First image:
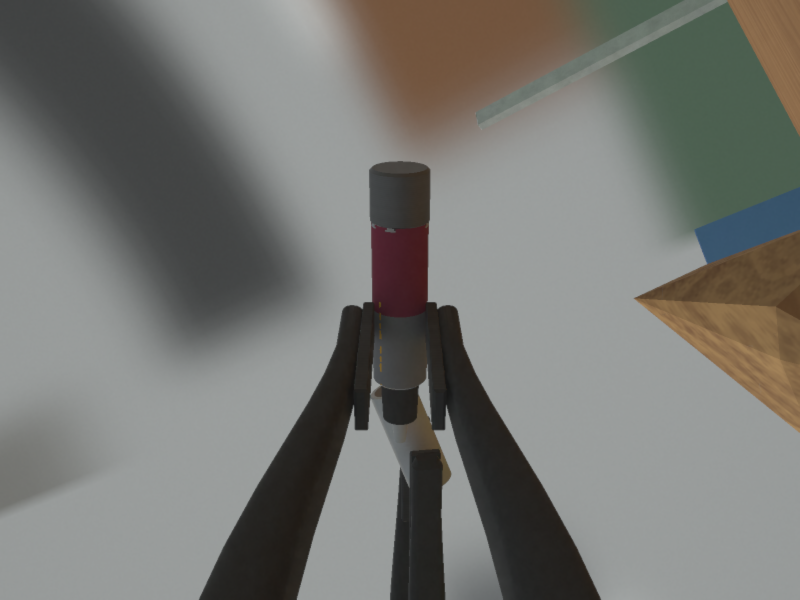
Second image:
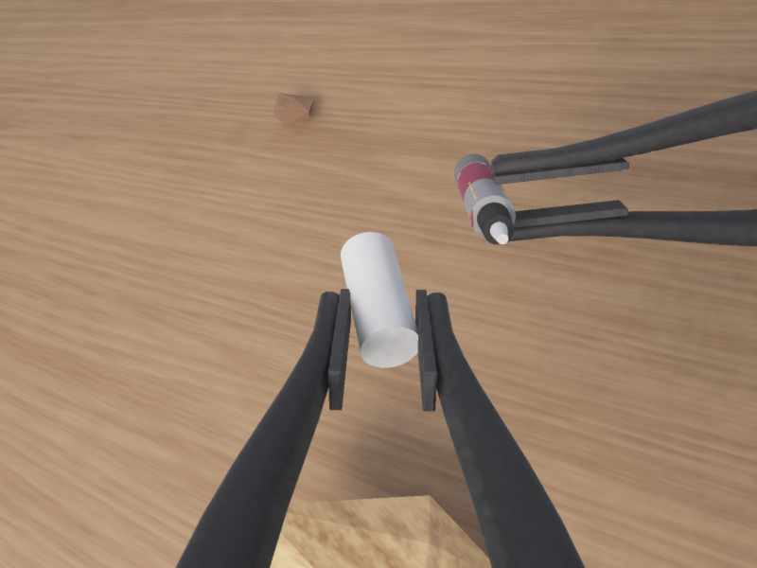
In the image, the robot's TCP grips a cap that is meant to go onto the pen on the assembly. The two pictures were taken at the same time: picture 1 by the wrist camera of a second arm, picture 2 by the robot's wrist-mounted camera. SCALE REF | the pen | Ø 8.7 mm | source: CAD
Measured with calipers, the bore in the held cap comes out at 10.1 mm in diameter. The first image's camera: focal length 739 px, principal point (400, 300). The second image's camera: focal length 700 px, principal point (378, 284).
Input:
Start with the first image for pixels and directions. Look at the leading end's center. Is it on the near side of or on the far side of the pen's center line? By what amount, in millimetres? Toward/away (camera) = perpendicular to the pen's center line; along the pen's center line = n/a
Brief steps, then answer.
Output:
The first image: leading end at (391, 387), pen at (400, 440)
The second image: leading end at (367, 252), pen at (502, 239)
Let g be the gap along the axis, d the offset away from the first image's camera, and s the offset to the right in the first image
s ≈ -2.2 mm
In the first image it looks -14.3 mm out along the axis: 0.83 g - 0.55 d = -14.3
In the second image it looks -30.3 mm across the axis (right is positive): -0.94 d - 0.33 s = -30.3
Solving: g = 4.6 mm, d = 33.0 mm
Final answer: Far side, 33.0 mm
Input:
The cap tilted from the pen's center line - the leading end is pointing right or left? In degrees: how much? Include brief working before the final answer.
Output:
Leading end at (391, 387)
10 mm back along its center line: (404, 418)
If it were straight, that would be at (391, 418)
The difference has a component of 13.0 px right
At about 3.55 px/mm, that's 13.0 / 3.55 = 3.7 mm
Its back end leans asin(3.7 / 10) = 22° that way, so its leading end points left
Final answer: Left, 22°
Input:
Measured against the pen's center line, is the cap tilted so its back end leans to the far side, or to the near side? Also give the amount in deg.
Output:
Near side, 9°
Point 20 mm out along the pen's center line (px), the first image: (400, 509)
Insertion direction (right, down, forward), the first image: [0.00, -0.92, -0.39]
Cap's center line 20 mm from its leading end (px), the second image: (381, 311)
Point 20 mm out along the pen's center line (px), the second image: (516, 270)
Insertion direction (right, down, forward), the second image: [0.01, -0.40, 0.92]
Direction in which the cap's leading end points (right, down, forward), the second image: [-0.17, -0.69, 0.70]
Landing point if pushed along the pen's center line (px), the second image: (367, 245)
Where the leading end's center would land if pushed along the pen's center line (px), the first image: (391, 372)
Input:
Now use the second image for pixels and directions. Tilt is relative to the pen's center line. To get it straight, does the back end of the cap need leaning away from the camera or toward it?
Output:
Toward the camera
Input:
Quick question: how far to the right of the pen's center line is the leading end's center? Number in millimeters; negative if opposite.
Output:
-32.6
